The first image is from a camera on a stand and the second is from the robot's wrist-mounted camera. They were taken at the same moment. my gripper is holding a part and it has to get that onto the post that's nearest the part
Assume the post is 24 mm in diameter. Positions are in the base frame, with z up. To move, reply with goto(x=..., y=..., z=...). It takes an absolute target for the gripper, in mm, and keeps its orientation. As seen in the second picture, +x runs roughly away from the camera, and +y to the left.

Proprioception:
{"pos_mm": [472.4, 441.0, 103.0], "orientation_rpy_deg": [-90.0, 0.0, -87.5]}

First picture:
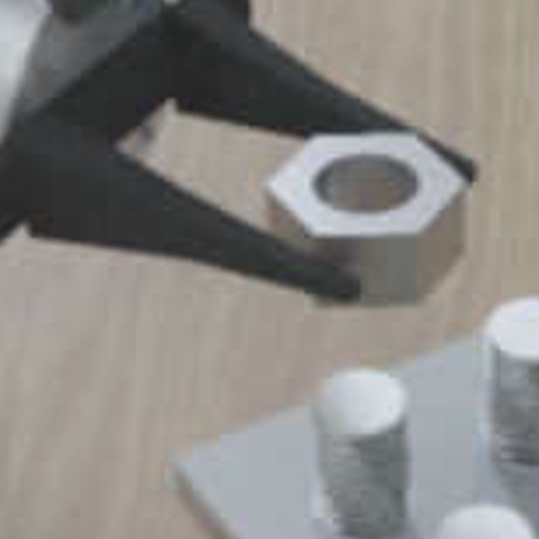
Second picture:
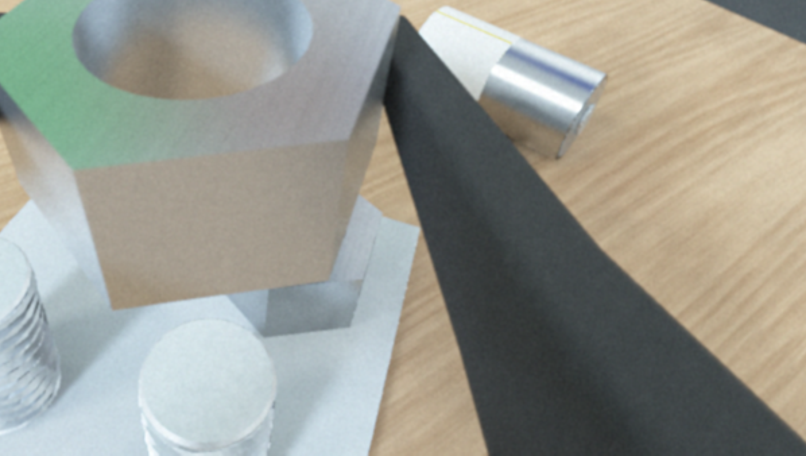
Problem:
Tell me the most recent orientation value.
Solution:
[-90.0, 0.0, -87.5]

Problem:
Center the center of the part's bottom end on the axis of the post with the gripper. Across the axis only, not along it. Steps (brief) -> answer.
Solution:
Now at [472.4, 441.0, 103.0]
Move by [-3.4, -0.5, 0.0]
x: 472.4 - 3.4 = 469.0
y: 441.0 - 0.5 = 440.5
z: 103.0 + 0.0 = 103.0
Answer: goto(x=469.0, y=440.5, z=103.0)

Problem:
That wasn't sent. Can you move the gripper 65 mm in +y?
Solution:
goto(x=472.4, y=506.0, z=103.0)
